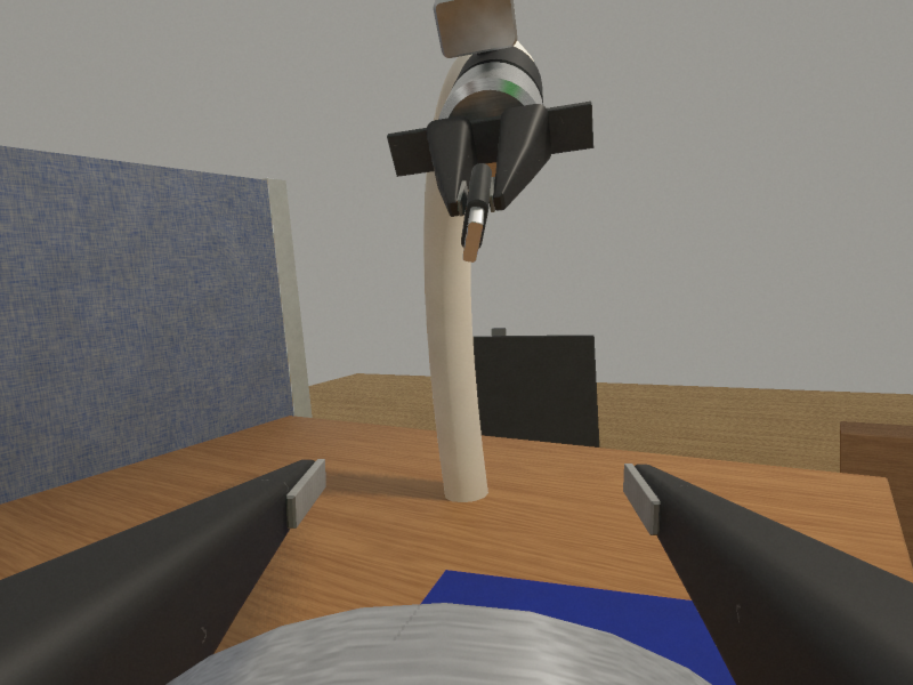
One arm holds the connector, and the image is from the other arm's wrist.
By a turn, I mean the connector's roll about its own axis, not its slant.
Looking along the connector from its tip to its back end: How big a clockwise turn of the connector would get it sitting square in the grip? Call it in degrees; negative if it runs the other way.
-19
